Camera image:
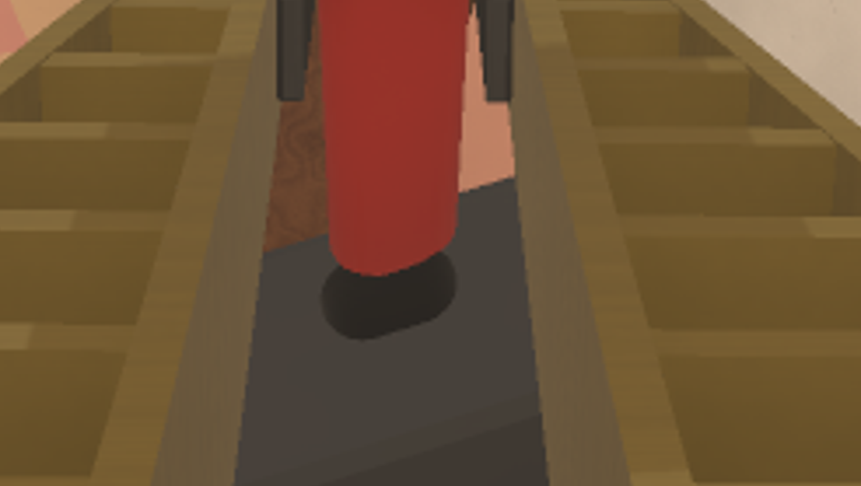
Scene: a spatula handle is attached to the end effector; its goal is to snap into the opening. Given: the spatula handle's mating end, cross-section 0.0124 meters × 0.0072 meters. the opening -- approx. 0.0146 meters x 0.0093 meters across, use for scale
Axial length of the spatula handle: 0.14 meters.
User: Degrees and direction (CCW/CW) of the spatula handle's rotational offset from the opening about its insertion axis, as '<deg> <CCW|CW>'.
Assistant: 5 CCW
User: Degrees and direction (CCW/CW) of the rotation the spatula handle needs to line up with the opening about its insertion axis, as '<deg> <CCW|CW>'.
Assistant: 5 CW
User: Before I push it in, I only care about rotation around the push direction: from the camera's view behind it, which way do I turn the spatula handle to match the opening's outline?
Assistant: Clockwise
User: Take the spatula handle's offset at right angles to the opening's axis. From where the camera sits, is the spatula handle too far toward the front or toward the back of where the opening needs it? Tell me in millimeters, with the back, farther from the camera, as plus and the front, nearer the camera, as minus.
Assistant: -4.1 mm
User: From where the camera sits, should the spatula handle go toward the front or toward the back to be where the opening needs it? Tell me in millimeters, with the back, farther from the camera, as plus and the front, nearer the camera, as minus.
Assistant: +4.1 mm
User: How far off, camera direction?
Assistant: 4.1 mm too close to the camera.
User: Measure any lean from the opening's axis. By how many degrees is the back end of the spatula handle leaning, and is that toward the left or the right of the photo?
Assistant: 6°, toward the right.
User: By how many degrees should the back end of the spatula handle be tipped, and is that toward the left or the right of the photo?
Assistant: 6°, toward the left.
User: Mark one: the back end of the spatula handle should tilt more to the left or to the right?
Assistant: left
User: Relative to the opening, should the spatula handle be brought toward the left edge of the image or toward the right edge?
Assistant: It should be brought toward the left edge.
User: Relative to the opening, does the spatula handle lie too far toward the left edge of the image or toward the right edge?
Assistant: It lies too far toward the right edge.
